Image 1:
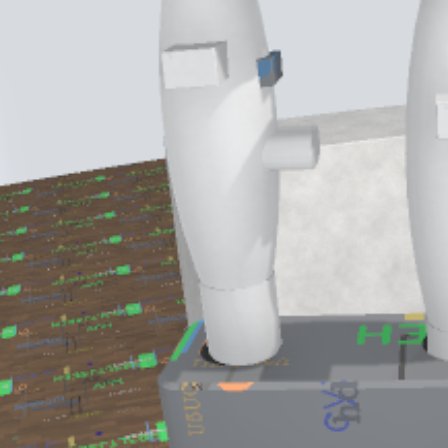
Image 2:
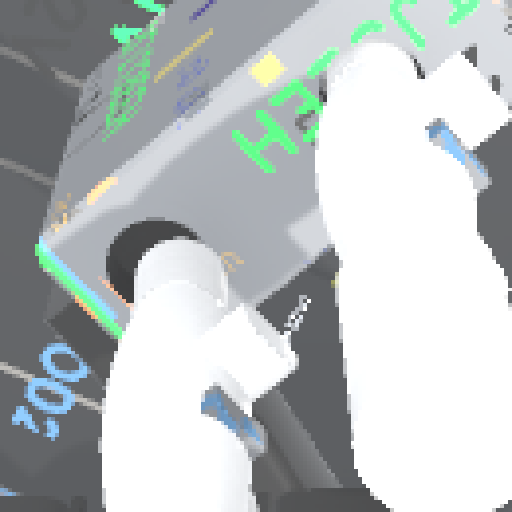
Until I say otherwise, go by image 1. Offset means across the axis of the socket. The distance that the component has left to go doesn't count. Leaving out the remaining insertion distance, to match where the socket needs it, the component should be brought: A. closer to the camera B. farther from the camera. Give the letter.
B
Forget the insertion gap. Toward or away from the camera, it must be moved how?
Away from the camera
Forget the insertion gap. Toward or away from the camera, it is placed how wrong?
Too much toward the camera
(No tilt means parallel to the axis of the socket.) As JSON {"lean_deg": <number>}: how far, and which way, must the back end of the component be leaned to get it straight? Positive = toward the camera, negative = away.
{"lean_deg": -2}
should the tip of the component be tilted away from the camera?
no
